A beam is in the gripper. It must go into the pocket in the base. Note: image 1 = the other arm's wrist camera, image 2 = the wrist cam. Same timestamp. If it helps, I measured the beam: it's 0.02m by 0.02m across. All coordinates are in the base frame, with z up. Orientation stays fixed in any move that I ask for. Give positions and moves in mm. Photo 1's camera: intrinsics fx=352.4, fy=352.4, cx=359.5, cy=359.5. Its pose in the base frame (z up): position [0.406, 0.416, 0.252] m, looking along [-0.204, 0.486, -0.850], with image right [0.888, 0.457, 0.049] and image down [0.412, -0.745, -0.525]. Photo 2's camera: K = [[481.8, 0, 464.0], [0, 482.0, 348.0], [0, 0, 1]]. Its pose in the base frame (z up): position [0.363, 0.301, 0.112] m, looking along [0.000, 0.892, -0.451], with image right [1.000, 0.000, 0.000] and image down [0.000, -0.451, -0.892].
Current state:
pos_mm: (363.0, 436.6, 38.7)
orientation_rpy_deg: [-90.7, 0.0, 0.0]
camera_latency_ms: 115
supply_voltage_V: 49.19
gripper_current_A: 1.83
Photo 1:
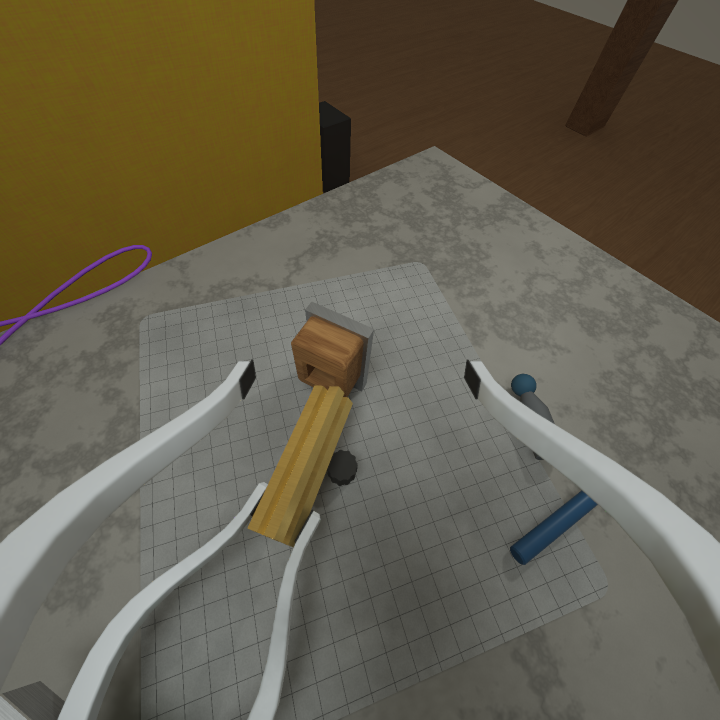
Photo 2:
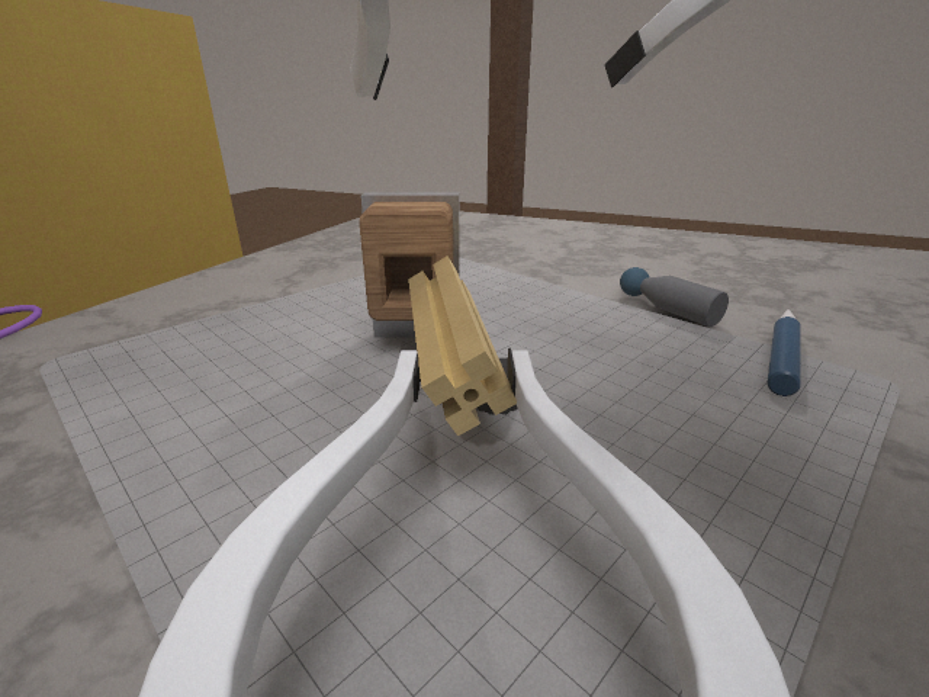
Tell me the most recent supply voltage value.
49.19 V
